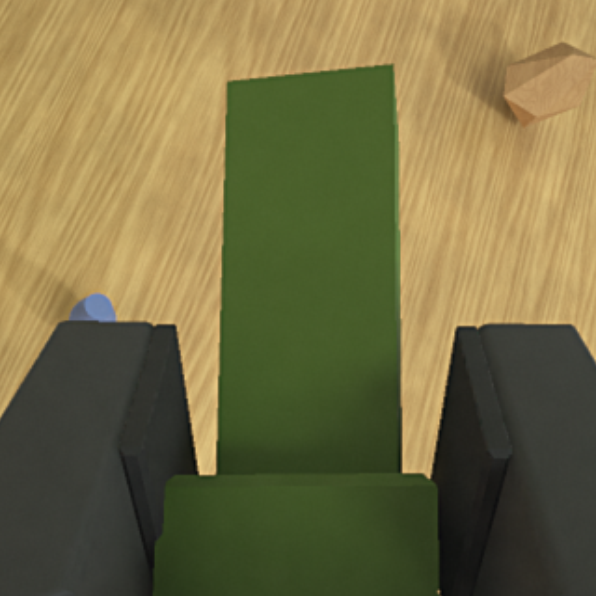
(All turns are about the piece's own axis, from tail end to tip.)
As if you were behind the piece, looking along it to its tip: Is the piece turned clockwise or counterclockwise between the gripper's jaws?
Counterclockwise

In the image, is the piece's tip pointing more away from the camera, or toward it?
Away

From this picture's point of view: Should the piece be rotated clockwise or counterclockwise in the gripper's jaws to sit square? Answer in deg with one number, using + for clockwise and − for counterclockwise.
9.2

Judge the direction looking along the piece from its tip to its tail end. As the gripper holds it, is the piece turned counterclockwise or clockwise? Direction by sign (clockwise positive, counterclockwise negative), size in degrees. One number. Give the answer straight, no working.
9.2
